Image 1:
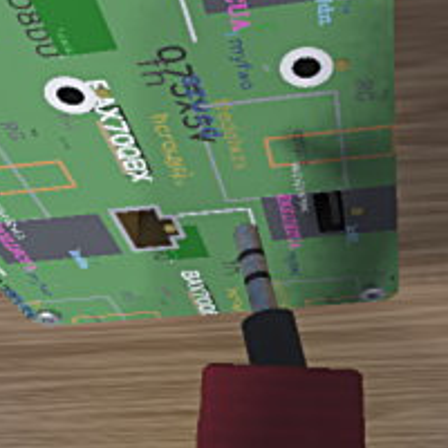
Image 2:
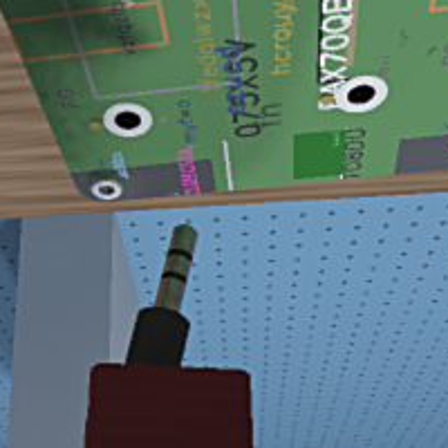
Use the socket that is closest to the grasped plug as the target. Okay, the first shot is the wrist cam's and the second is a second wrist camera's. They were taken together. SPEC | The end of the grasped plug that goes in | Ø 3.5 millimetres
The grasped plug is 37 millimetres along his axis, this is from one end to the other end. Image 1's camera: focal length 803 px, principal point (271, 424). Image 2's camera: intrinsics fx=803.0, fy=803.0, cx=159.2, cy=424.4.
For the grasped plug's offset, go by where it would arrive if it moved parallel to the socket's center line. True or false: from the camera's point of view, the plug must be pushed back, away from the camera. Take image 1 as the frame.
False
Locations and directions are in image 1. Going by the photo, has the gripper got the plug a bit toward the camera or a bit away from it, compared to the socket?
A bit away from the camera, 5.0 mm.
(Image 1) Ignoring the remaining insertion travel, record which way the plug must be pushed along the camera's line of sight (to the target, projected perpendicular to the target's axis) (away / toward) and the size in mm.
Toward, 5.0 mm
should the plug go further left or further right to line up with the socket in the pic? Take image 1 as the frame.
further right
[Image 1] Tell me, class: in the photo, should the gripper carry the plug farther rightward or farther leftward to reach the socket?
It should carry it farther rightward.
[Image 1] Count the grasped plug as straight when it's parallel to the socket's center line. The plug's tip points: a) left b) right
a
